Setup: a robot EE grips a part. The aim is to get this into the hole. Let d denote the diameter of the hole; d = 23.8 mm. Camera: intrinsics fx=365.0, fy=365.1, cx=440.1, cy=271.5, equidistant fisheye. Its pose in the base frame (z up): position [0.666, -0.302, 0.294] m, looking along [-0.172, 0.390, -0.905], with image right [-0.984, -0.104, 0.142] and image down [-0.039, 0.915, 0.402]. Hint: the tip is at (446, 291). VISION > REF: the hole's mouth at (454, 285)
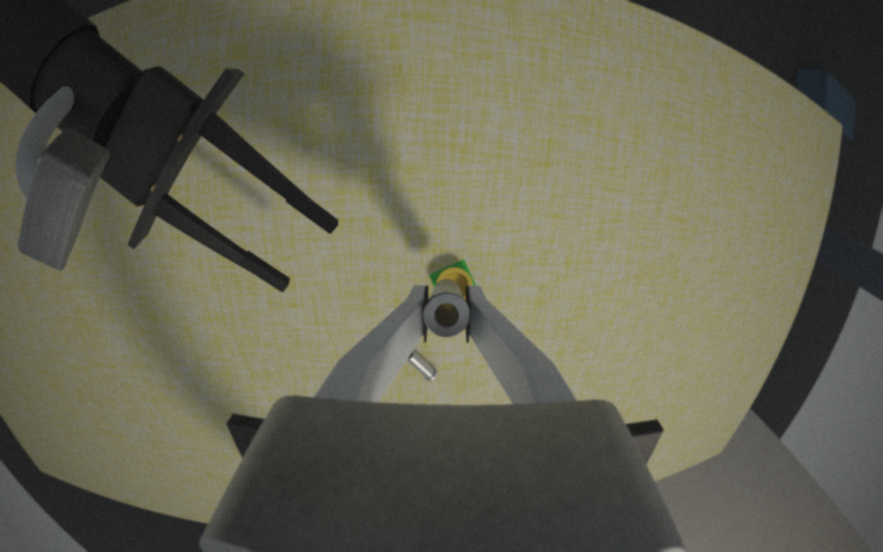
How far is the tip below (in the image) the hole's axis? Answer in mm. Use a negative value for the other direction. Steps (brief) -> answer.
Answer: Tip at (446, 291), hole at (454, 285)
Gap along the axis ≈ 33.3 mm
Pushed straight in, it lands at (447, 288)
Its miss has a component of 2.1 px toward the bottom of the picture
Scale that way ≈ 1.19 px/mm
Offset = 2.1 / 1.19 = 1.8 mm
Answer: 1.8
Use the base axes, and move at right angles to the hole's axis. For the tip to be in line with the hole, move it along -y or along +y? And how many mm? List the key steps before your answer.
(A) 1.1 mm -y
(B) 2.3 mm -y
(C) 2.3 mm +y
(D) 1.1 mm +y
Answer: Move right ≈ 6.0 mm, along [-0.98, -0.11, 0.17]
Move toward the bottom of the picture ≈ -1.8 mm, along [-0.04, 0.93, 0.37]
y: 6.0 × -0.11 + -1.8 × 0.93 = -2.3 mm
Answer: B
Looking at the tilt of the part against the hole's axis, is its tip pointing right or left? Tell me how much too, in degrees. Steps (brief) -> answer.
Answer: Tip at (446, 291)
50 mm back along its center line: (446, 298)
If it were straight, that would be at (446, 298)
The difference has a component of 0.8 px right
At about 1.63 px/mm, that's 0.8 / 1.63 = 0.5 mm
Its rear end leans asin(0.5 / 50) = 1° that way, so its tip points left
Answer: 1 degree left
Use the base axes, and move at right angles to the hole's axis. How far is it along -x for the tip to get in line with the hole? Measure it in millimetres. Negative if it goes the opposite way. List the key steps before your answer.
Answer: Move right ≈ 6.0 mm, along [-0.98, -0.11, 0.17]
Move toward the bottom of the picture ≈ -1.8 mm, along [-0.04, 0.93, 0.37]
x: 6.0 × -0.98 + -1.8 × -0.04 = -5.8 mm
Answer: 5.8
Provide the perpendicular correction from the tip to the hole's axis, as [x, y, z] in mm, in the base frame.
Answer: [-5.8, -2.3, 0.3]
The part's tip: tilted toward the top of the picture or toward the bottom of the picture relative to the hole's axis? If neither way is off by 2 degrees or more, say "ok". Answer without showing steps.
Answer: ok
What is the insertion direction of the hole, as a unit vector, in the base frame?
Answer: [-0.20, 0.36, -0.91]
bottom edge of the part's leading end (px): (446, 304)
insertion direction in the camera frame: [0.03, -0.03, 1.00]
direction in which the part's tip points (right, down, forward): [0.02, -0.03, 1.00]
